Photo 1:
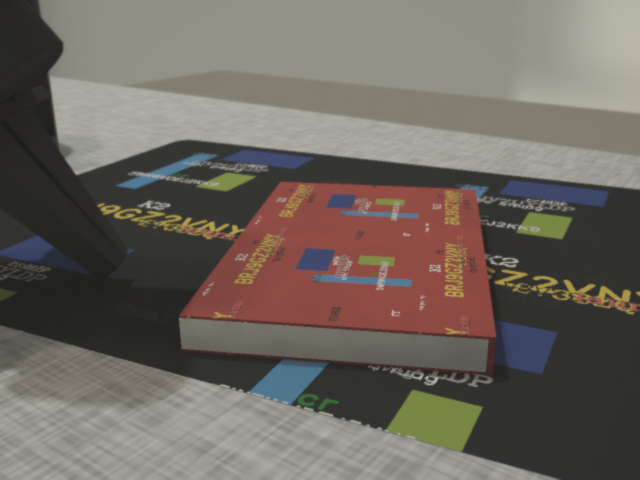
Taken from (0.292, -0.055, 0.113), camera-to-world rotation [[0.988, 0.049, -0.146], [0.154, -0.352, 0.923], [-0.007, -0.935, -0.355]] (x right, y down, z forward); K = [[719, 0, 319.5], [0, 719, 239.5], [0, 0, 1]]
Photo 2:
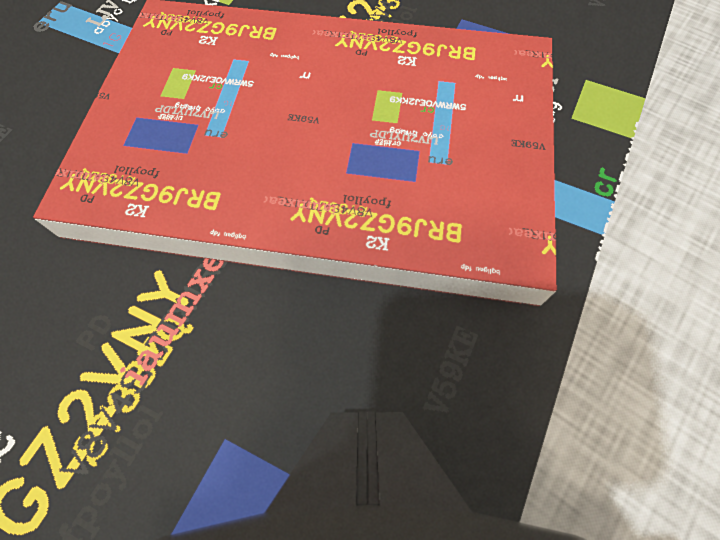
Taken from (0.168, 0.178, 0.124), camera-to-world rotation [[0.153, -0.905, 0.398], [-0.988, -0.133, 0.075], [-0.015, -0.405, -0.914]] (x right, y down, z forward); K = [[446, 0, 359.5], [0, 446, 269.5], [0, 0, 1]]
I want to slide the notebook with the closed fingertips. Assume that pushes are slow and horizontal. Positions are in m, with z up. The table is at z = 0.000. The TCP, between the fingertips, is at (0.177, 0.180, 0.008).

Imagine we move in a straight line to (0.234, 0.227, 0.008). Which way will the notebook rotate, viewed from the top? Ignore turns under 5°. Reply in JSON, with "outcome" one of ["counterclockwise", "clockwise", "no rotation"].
{"outcome": "clockwise"}

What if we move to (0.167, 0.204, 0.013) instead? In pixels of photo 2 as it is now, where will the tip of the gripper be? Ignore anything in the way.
(257, 452)

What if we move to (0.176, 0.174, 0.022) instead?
(393, 428)
